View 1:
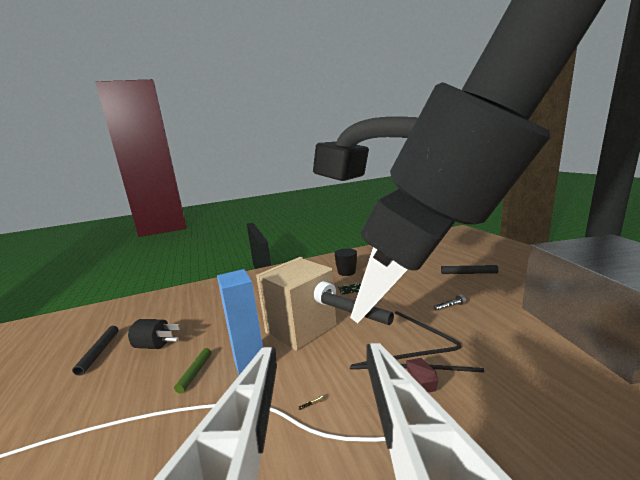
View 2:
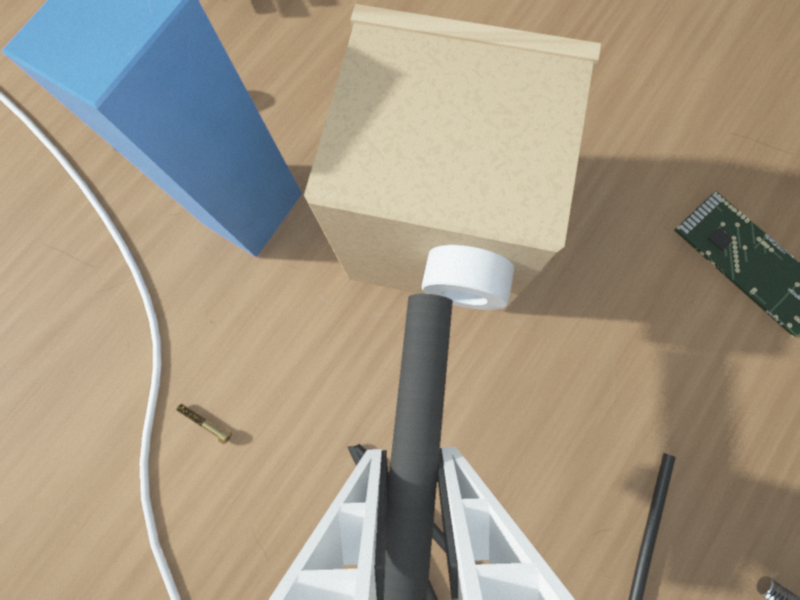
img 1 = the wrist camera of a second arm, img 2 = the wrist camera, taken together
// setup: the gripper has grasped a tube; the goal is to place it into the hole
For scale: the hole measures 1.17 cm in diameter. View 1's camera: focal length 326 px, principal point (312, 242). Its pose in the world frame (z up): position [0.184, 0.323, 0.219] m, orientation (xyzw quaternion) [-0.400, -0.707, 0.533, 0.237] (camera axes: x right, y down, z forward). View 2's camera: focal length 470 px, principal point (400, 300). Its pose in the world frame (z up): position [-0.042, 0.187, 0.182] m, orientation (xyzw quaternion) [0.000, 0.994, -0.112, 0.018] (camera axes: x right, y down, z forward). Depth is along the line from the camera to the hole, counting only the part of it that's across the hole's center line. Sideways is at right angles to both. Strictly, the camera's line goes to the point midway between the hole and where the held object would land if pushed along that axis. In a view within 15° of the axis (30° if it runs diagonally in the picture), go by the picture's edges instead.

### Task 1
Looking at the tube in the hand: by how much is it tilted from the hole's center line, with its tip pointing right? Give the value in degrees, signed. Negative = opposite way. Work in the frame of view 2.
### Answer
-6

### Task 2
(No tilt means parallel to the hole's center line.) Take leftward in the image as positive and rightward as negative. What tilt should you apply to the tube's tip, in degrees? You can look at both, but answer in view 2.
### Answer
-6°
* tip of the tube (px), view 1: (324, 297)
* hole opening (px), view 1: (328, 294)
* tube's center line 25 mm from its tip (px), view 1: (345, 304)
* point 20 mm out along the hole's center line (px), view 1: (343, 300)
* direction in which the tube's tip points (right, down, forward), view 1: [-0.75, -0.14, 0.64]
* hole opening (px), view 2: (463, 297)
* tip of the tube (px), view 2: (430, 299)
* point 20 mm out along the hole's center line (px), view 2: (448, 375)
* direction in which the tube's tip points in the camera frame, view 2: [0.11, -0.97, 0.22]
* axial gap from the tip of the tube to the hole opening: 2.5 mm
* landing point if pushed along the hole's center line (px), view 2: (432, 289)
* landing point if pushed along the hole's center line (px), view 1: (322, 296)

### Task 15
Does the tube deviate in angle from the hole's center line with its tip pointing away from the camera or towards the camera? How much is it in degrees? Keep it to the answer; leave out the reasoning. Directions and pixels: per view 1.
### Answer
5° towards

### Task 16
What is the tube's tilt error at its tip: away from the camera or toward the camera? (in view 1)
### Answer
The tip is off by 5° toward the camera.
